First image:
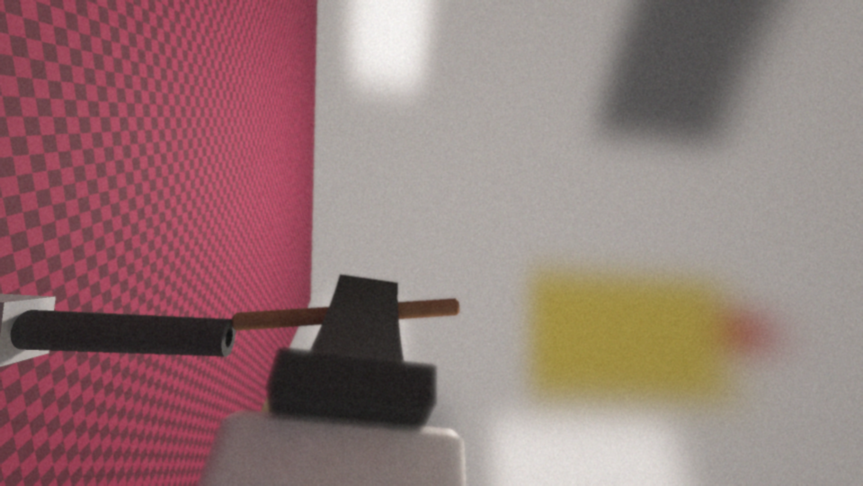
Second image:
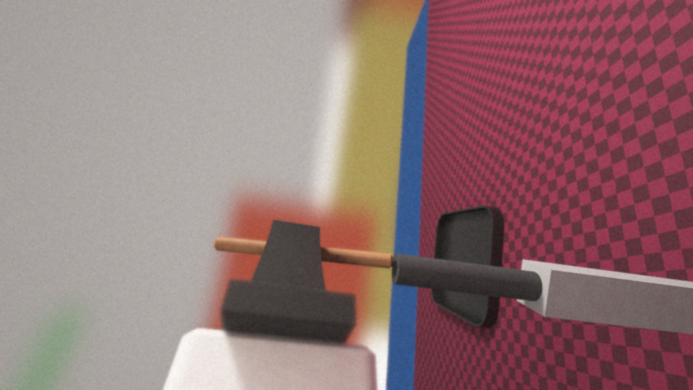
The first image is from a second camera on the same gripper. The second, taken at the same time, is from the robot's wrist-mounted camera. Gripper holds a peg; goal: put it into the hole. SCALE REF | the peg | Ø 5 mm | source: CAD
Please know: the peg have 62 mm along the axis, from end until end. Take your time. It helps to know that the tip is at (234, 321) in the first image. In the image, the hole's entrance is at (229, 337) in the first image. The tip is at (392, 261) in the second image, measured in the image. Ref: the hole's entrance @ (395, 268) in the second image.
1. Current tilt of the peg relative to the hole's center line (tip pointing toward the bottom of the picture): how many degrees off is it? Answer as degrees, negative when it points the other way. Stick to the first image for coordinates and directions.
+6

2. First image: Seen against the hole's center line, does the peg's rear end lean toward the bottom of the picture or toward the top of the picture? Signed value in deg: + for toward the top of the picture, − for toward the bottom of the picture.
+6

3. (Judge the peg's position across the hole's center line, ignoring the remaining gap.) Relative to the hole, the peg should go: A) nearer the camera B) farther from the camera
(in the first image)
A

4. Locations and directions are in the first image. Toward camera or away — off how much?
0.8 mm away from the camera.

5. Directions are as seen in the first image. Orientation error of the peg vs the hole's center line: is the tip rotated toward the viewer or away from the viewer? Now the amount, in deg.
4 deg away

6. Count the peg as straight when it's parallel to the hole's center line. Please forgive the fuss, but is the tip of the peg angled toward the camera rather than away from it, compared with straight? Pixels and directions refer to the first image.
No
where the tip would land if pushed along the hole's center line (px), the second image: (393, 261)
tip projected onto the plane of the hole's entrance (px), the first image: (232, 321)
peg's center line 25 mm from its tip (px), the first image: (327, 315)
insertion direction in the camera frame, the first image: [-0.99, -0.07, -0.12]
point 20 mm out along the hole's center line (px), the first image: (305, 340)
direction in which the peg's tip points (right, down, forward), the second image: [0.99, 0.09, -0.04]
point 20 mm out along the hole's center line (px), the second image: (335, 261)
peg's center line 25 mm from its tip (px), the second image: (320, 254)
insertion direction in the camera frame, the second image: [0.99, 0.14, 0.08]

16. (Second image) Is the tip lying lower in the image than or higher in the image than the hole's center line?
higher
